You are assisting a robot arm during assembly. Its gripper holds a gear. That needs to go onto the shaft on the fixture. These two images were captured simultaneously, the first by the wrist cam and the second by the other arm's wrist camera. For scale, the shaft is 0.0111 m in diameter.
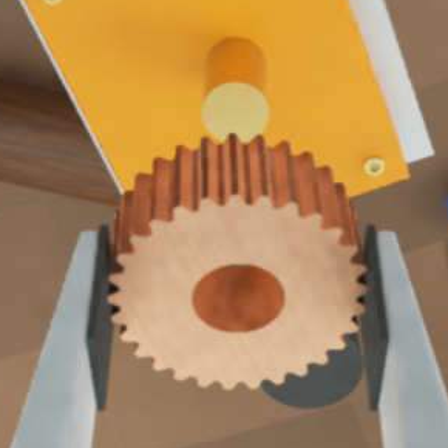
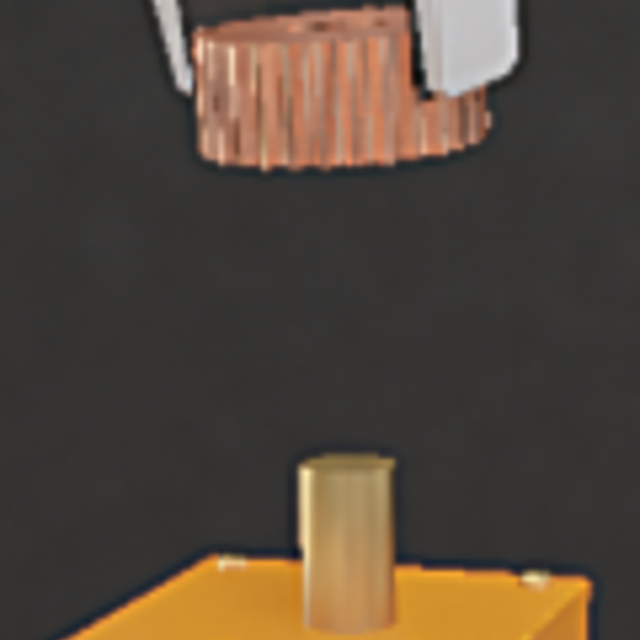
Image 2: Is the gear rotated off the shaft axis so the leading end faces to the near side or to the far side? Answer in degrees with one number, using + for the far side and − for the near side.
6

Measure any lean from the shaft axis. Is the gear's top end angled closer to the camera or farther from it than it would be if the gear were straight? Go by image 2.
It's angled closer to the camera.

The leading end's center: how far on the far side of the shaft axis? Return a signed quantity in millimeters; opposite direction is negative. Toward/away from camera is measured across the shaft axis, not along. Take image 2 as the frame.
0.1

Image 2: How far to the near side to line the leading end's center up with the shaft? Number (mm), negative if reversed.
0.1

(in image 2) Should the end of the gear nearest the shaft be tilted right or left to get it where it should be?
left

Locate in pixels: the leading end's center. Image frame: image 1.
(235, 234)

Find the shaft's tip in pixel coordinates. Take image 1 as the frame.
(235, 113)

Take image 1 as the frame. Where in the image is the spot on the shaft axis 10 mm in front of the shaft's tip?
(235, 141)

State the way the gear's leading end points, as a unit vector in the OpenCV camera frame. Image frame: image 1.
[-0.03, -0.62, 0.79]

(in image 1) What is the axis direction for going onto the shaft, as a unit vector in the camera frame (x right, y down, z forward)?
[0.00, -0.53, 0.85]

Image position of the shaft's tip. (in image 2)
(347, 463)

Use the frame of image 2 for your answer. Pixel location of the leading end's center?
(344, 142)

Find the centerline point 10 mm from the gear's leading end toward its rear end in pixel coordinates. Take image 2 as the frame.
(338, 53)

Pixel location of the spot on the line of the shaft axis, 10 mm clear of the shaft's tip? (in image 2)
(346, 380)

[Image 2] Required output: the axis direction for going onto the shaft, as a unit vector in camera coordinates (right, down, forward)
[0.02, 0.97, 0.25]

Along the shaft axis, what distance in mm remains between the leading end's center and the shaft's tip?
37.4 mm

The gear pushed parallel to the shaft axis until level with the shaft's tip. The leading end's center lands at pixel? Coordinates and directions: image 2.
(348, 463)

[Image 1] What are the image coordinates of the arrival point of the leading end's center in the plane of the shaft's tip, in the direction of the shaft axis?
(235, 112)
